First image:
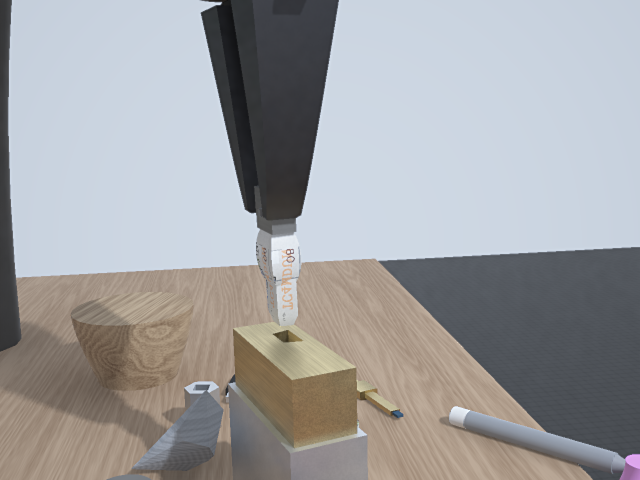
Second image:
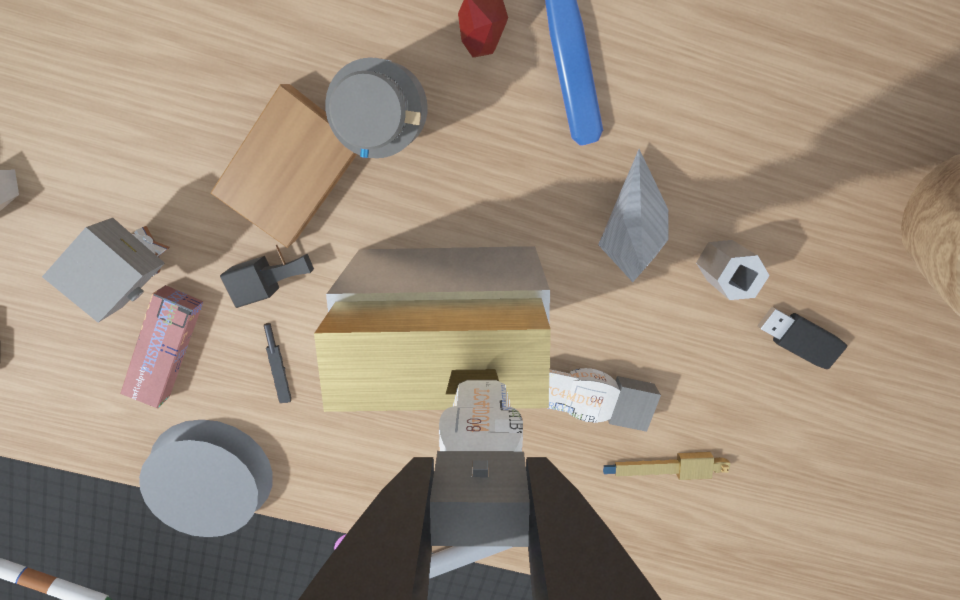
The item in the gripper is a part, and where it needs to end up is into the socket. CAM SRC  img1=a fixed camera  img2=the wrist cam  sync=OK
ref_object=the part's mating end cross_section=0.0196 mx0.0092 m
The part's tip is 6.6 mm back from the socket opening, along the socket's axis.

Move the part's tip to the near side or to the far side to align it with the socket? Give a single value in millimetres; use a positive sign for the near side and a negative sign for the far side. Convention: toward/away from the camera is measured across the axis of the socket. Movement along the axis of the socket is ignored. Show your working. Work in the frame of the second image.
The second image: tip at (482, 388), socket at (473, 381)
The first image: tip at (282, 322), socket at (286, 336)
Let g be the gap along the axis, d the offset away from the second image's camera, and s the offset to the right in the second image
s ≈ 2.8 mm
In the second image it looks 2.3 mm out along the axis: 0.47 g + 0.88 d - 0.01 s = 2.3
In the first image it looks 7.0 mm out along the axis: 0.95 g + 0.11 d + 0.3 s = 7.0
Solving: g = 6.6 mm, d = -0.9 mm
Answer: -0.9
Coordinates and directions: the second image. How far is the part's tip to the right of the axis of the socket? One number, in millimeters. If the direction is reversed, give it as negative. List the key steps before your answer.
Tip at (482, 388), socket at (473, 381)
Gap along the axis ≈ 6.6 mm
Pushed straight in, it lands at (482, 379)
Its miss has a component of 8.1 px right
Scale that way ≈ 2.93 px/mm
Offset = 8.1 / 2.93 = 2.8 mm
Answer: 2.8
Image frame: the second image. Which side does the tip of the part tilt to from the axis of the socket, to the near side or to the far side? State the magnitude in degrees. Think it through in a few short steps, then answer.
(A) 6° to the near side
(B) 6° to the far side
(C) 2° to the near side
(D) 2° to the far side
If it were straight, the part would be seen about 29° from end-on
It's seen about 27° from end-on
Its rear end leans 29 - 27 = 2° to the near side, so its tip points to the far side
Answer: D
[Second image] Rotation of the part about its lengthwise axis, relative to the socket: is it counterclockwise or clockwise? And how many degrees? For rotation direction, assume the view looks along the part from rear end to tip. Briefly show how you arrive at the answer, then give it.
Across its tip, its midline runs from (462, 388) to (501, 389)
Matched to the socket, that would run from (462, 389) to (501, 388)
So it's rolled about 1° clockwise
Answer: clockwise, 1°
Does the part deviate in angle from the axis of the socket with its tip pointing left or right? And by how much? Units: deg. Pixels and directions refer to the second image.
right, 1°
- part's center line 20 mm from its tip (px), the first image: (280, 282)
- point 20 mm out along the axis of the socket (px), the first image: (285, 296)
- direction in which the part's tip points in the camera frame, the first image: [0.05, 0.98, 0.21]
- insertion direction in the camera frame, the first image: [0.02, 0.98, 0.19]
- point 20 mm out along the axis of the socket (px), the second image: (473, 412)
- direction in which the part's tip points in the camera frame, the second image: [0.01, -0.31, 0.95]
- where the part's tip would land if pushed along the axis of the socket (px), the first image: (283, 335)
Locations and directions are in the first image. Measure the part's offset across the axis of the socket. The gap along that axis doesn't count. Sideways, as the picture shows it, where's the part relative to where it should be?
Too far left
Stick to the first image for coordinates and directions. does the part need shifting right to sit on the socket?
yes
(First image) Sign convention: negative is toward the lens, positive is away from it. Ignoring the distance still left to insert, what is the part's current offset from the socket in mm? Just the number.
2.3
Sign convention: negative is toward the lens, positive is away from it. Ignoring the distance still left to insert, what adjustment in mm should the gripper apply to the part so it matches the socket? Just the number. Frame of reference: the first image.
-2.3
